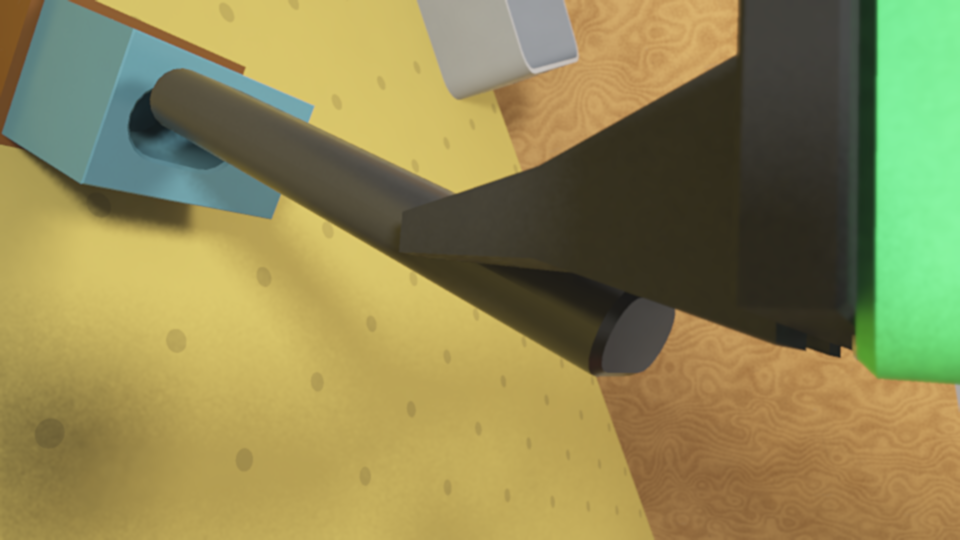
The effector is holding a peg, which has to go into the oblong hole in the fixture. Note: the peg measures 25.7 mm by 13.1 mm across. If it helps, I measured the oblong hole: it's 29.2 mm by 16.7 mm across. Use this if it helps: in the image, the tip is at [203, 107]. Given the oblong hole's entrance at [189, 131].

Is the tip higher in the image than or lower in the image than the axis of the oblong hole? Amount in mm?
Higher, 6.2 mm

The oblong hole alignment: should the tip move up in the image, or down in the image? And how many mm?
Down, 6.2 mm

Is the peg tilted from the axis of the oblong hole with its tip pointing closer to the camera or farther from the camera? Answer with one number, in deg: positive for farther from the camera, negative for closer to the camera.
+5

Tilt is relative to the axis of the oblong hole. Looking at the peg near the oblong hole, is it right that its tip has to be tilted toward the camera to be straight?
Yes

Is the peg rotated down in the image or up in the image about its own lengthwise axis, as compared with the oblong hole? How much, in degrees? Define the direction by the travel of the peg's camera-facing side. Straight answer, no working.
Up, 1°

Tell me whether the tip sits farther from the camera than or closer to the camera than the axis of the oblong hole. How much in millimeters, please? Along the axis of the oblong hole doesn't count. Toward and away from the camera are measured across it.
Closer, 7.6 mm

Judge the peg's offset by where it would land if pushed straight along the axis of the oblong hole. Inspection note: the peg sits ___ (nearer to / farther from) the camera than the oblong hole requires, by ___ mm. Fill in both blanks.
Nearer to, 7.6 mm

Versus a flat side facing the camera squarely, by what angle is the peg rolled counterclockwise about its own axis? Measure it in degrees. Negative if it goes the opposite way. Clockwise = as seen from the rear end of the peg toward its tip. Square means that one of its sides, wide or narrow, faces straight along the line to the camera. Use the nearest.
+7
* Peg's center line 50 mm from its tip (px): [354, 186]
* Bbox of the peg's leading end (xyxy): [153, 73, 248, 138]
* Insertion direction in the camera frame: [-0.80, -0.40, 0.44]
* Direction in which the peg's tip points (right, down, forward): [-0.75, -0.41, 0.52]
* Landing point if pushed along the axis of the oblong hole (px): [175, 94]
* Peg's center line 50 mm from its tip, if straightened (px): [372, 187]
